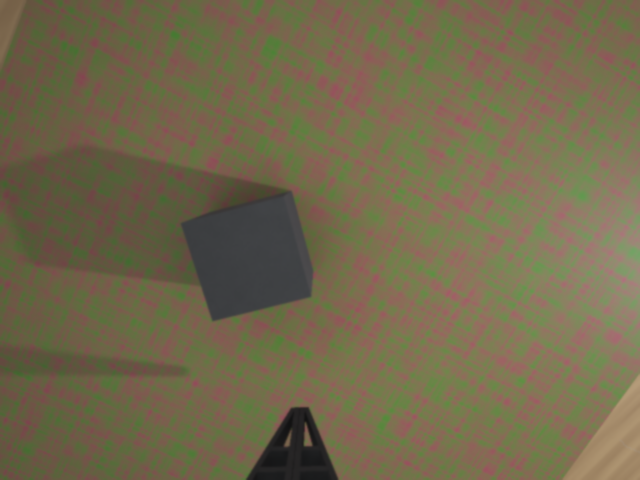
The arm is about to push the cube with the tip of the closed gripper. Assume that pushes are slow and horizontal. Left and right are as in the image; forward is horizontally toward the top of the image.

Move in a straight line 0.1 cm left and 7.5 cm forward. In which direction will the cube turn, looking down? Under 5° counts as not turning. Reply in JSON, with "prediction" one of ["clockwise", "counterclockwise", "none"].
{"prediction": "counterclockwise"}

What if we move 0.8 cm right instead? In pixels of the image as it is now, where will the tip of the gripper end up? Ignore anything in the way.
(318, 412)
